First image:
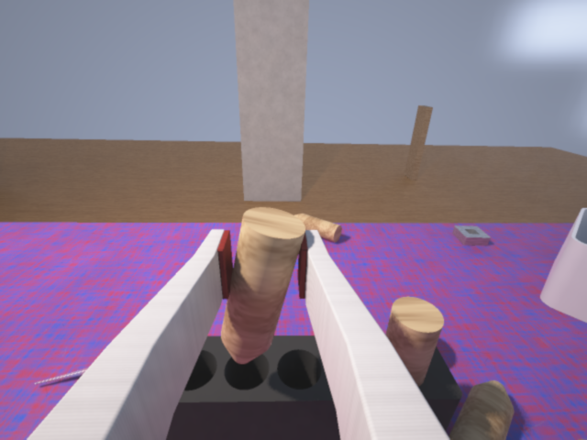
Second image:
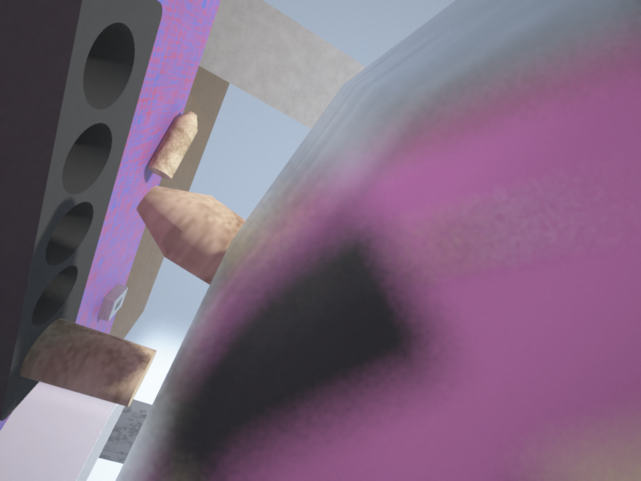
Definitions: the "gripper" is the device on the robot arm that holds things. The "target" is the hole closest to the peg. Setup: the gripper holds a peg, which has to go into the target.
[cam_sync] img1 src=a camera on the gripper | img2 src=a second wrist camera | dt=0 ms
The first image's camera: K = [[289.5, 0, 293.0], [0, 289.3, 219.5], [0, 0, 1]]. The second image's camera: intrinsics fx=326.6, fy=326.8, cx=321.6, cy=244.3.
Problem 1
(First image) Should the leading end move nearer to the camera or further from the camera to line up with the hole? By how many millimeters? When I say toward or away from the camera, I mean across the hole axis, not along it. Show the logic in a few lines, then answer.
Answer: The first image: leading end at (242, 355), hole at (247, 368)
The second image: leading end at (146, 197), hole at (89, 159)
Let g be the gap along the axis, d the offset away from the first image's camera, and s the offset to the right in the first image
s ≈ -1.8 mm
In the first image it looks 5.6 mm out along the axis: 0.6 g + 0.8 d + 0.01 s = 5.6
In the second image it looks 15.4 mm out along the axis: 0.92 g + 0.31 d + 0.23 s = 15.4
Solving: g = 19.8 mm, d = -7.9 mm
=> 7.9 mm further
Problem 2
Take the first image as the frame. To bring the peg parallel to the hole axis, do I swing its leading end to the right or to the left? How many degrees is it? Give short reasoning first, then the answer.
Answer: Leading end at (242, 355)
50 mm back along its center line: (264, 265)
If it were straight, that would be at (235, 263)
The difference has a component of 28.6 px to the right
At about 2.7 px/mm, that's 28.6 / 2.7 = 10.6 mm
Its rear end leans asin(10.6 / 50) = 12° that way, so its leading end points to the left
=> 12 deg right
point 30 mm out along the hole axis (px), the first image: (244, 325)
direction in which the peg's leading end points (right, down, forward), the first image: [-0.24, 0.87, 0.42]
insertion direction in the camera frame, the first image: [-0.03, 0.89, 0.45]
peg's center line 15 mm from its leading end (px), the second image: (193, 229)
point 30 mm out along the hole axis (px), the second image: (190, 205)
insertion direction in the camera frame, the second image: [-0.88, -0.41, -0.24]
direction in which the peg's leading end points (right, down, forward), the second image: [-0.75, -0.57, -0.32]
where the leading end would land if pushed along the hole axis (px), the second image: (71, 164)
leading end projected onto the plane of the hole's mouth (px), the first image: (244, 383)
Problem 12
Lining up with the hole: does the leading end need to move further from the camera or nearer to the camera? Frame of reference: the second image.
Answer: further
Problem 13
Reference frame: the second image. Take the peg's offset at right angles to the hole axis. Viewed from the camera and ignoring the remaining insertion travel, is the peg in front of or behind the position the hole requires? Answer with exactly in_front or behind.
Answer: in_front
